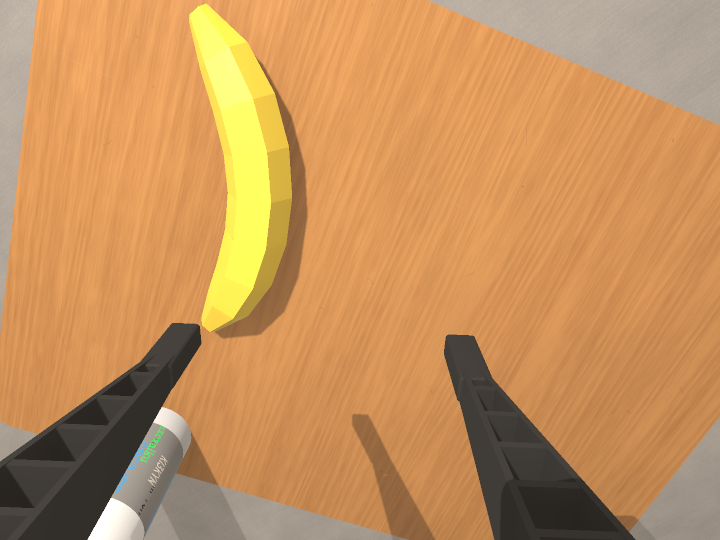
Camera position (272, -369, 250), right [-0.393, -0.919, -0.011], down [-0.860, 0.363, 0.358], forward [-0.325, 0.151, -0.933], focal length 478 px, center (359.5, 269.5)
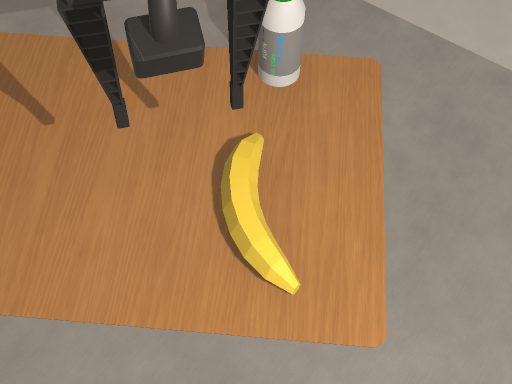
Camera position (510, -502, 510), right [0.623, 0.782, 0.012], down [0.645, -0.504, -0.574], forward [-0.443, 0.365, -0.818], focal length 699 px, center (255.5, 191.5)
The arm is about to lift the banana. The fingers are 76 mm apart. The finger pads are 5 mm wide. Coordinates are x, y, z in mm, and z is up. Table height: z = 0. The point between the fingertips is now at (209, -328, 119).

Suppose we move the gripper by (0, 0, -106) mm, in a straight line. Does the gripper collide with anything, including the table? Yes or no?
Yes

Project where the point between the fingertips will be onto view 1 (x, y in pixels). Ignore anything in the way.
(340, 238)
